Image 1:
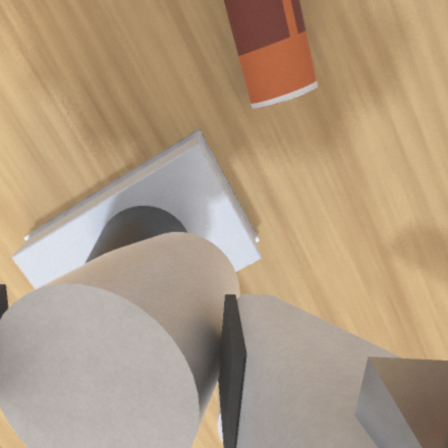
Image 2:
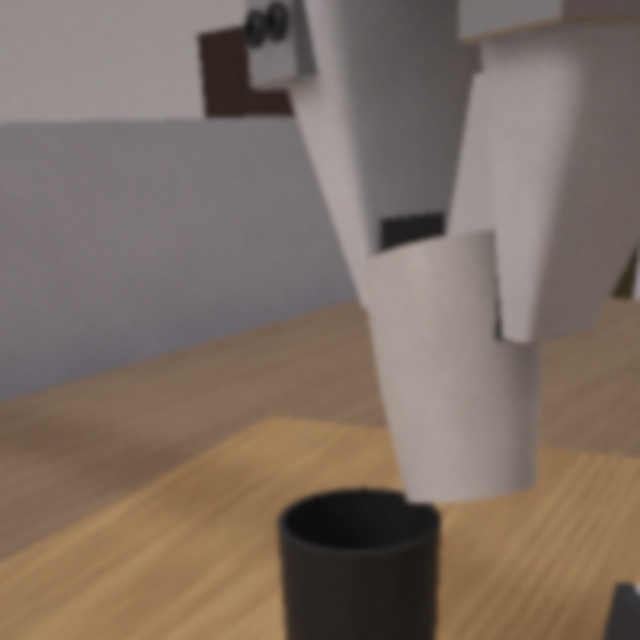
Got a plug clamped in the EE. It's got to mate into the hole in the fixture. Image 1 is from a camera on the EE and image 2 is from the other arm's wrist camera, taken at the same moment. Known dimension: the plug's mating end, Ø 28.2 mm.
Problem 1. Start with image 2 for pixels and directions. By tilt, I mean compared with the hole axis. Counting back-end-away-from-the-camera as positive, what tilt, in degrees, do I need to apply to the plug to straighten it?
-15 degrees

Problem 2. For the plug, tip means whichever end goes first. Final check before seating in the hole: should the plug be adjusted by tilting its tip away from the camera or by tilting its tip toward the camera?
It should be adjusted by tilting its tip 15° away from the camera.

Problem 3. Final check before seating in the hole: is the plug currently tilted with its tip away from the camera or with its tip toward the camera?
It is tilted with its tip 15° toward the camera.

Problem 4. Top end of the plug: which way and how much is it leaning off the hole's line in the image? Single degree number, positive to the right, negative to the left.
-7°

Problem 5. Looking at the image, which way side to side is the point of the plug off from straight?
Right

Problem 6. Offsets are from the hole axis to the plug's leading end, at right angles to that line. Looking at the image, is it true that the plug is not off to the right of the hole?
No
